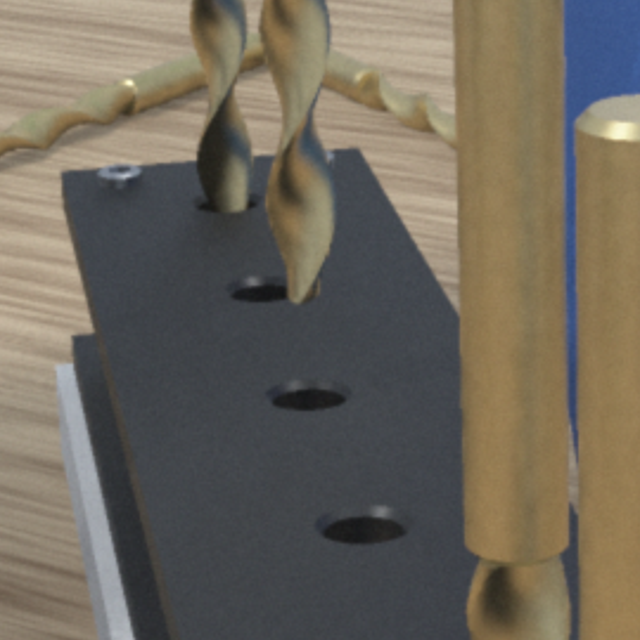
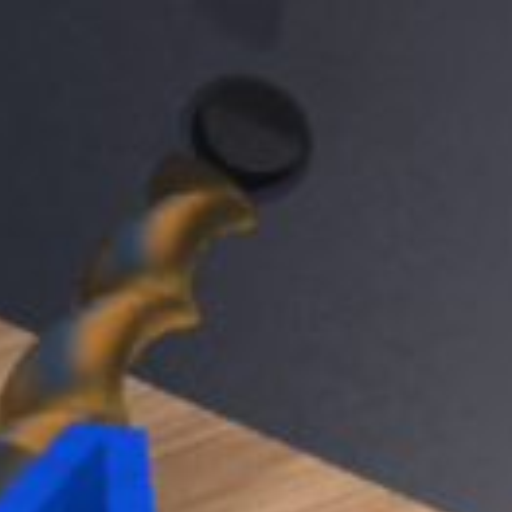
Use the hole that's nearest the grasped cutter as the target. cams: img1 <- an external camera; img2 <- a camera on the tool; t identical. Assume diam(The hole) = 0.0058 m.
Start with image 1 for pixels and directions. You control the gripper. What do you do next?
It's lined up and straight, so slide it straight in.
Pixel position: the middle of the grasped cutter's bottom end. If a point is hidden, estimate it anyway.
(304, 292)
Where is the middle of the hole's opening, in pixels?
(308, 394)
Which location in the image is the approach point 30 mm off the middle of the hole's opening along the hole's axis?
(294, 28)
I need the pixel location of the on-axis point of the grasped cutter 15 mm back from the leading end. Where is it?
(297, 108)
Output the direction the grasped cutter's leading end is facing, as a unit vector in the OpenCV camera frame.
[0.05, 0.94, 0.33]
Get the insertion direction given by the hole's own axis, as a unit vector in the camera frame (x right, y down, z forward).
[0.05, 0.94, 0.33]
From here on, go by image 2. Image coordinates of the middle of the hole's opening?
(244, 140)
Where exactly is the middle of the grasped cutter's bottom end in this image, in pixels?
(208, 191)
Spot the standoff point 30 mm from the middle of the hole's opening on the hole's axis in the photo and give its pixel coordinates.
(111, 346)
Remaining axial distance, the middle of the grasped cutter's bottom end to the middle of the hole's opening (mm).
9 mm
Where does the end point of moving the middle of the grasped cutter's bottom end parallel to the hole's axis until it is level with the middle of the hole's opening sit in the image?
(241, 140)
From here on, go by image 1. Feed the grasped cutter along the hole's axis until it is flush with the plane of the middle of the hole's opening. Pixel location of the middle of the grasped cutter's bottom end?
(308, 394)
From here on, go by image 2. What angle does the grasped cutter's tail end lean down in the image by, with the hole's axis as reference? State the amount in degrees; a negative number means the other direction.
0
